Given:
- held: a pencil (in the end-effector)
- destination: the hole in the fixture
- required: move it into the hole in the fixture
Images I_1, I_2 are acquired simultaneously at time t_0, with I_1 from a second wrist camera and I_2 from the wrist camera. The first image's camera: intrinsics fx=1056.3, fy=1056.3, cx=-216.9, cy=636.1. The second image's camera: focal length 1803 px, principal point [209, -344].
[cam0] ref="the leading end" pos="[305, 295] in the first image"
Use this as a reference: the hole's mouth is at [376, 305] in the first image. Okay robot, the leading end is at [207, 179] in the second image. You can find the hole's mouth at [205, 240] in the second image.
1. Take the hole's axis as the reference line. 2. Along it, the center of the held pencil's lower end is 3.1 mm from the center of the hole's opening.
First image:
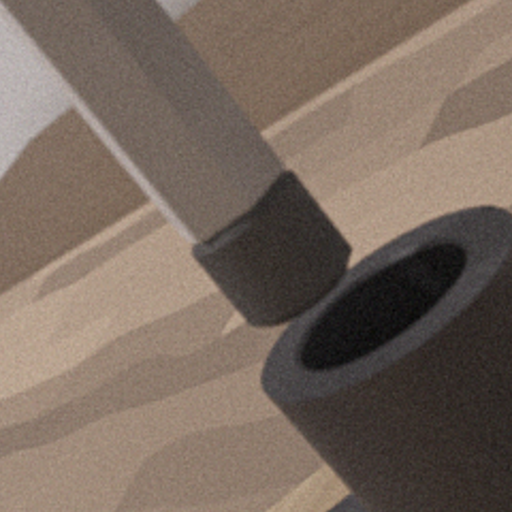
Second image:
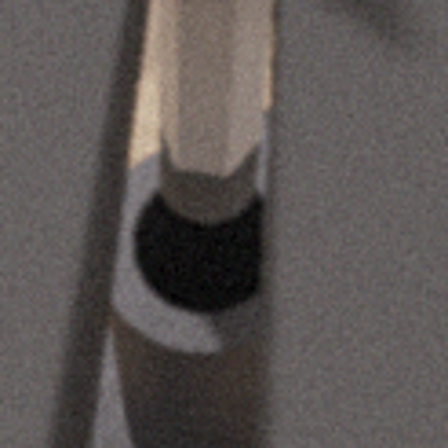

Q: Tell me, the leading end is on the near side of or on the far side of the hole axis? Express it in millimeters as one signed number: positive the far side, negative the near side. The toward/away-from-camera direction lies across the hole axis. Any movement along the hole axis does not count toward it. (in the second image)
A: 4.3

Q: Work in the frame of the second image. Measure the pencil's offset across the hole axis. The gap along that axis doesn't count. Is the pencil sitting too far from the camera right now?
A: Yes

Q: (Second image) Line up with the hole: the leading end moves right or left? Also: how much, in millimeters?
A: left, 0.5 mm

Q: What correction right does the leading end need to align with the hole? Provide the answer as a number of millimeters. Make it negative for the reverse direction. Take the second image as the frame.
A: -0.5

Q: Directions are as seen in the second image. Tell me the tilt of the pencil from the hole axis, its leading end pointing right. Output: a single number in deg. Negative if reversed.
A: -2

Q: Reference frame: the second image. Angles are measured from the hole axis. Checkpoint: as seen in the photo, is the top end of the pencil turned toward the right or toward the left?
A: right
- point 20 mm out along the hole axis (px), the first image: [212, 102]
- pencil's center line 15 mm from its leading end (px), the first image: [187, 147]
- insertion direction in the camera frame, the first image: [0.73, 0.63, 0.27]
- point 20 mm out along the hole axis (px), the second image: [200, 139]
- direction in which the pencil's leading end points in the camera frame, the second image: [-0.02, 0.66, 0.75]
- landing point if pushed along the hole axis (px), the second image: [208, 193]
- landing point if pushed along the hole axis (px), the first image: [328, 322]

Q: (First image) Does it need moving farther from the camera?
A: No.

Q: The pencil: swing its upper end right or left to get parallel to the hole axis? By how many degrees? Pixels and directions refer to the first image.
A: left, 1°

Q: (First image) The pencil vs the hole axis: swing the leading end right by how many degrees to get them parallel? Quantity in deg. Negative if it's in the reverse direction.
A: 1
